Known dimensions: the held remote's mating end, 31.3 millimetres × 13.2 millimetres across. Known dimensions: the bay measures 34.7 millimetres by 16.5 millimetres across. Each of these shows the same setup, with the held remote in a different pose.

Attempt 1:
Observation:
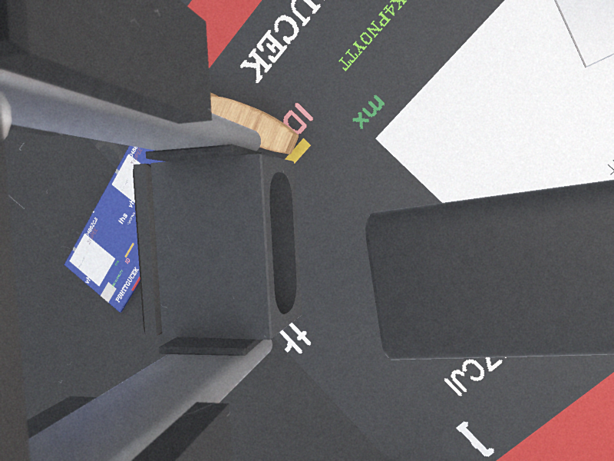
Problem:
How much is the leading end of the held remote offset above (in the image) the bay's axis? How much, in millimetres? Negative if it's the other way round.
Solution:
-10.0
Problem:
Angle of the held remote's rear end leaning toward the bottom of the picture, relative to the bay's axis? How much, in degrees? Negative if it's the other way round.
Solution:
-5
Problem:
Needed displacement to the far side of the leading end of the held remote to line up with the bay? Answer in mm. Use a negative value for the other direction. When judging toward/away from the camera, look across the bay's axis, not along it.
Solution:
+8.6

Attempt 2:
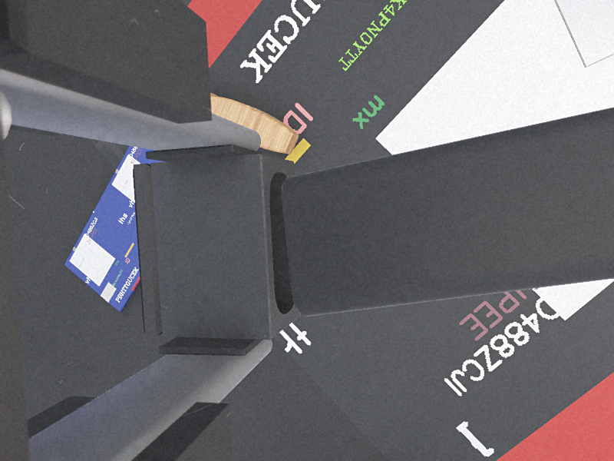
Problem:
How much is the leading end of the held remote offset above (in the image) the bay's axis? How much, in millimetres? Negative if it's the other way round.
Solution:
-1.0
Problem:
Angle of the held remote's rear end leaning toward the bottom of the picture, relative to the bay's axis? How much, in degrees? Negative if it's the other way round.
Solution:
-8
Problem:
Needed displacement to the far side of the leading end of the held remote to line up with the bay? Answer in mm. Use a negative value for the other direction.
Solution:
+9.1

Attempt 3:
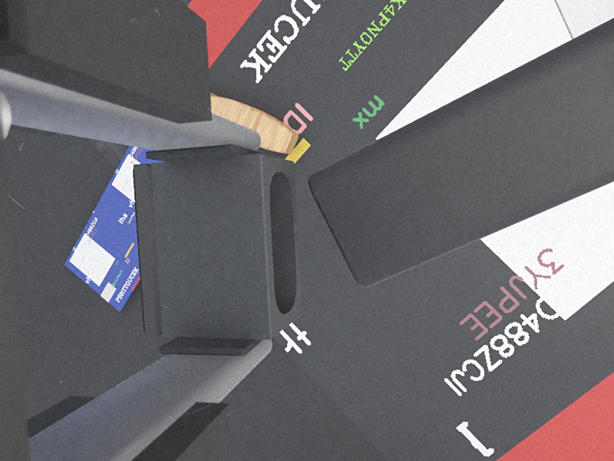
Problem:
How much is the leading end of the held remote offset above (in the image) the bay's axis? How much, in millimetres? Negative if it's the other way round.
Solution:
+2.4
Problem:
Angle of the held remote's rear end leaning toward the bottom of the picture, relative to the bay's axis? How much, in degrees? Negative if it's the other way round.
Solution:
-23
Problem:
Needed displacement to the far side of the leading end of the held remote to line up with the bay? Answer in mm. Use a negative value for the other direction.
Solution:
-5.3

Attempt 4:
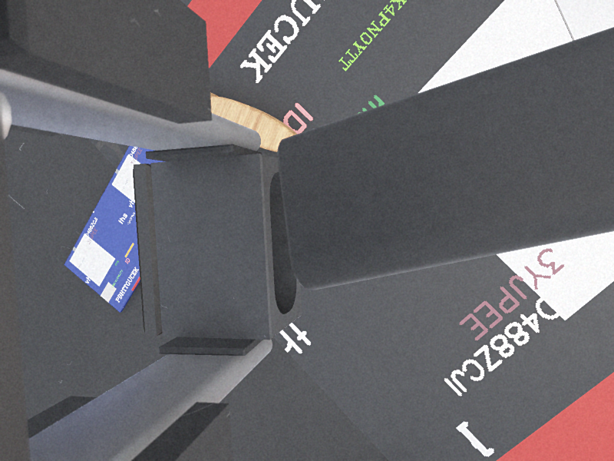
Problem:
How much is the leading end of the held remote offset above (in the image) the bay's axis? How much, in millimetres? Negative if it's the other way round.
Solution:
+6.3
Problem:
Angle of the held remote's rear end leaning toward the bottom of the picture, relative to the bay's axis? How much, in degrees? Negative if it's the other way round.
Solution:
-11
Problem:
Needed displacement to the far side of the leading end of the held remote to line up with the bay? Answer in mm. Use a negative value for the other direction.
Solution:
+19.5

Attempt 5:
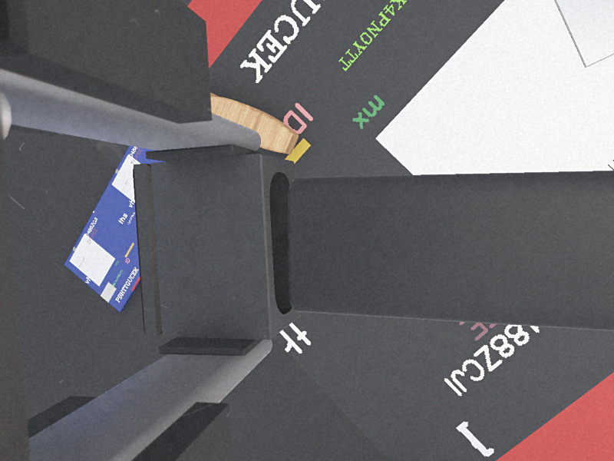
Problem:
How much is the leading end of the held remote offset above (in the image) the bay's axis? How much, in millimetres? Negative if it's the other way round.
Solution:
-0.4
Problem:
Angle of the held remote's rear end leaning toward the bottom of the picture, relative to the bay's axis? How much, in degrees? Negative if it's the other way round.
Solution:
+3
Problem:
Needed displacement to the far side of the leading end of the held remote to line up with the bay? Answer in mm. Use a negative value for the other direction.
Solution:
+3.9

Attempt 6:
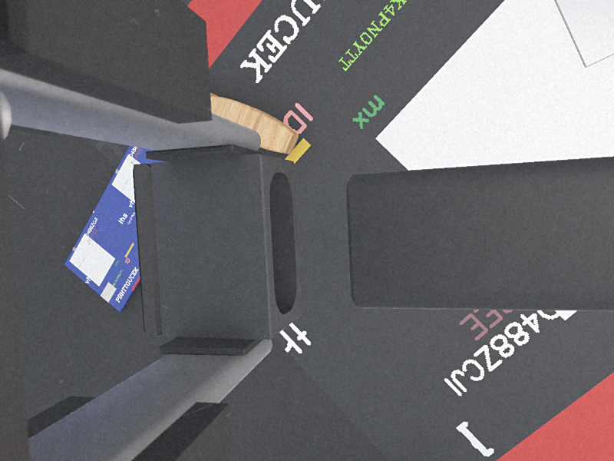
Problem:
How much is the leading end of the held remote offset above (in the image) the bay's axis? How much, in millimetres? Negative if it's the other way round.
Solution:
0.0
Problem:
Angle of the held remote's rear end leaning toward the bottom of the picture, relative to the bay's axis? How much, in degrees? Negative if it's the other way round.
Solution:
0
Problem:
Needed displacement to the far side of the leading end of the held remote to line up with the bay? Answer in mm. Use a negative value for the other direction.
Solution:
0.0

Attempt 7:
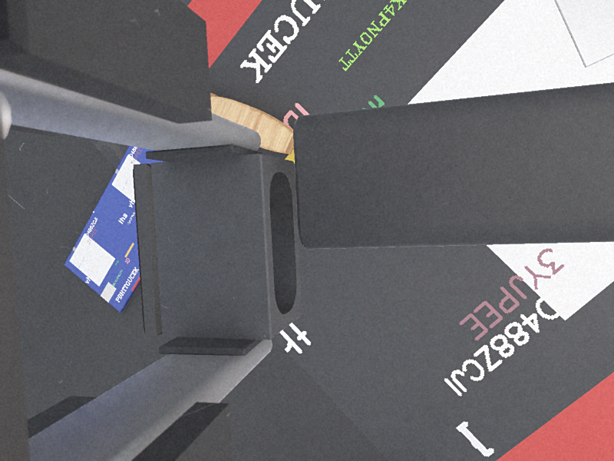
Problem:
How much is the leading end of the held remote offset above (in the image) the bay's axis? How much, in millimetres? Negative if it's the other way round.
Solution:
+14.2
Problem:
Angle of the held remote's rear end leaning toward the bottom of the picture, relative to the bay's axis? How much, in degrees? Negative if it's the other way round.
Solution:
0
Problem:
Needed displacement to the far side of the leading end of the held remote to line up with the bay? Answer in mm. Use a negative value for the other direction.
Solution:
+1.9

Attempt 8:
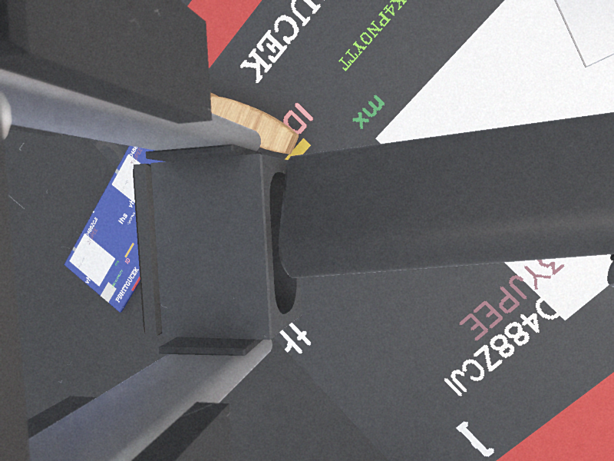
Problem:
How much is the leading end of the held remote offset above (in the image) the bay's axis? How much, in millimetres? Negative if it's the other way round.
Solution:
+6.7
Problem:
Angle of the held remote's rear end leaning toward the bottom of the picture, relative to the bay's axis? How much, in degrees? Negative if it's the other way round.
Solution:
-3
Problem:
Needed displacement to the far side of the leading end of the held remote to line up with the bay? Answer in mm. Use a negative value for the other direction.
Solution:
+4.0
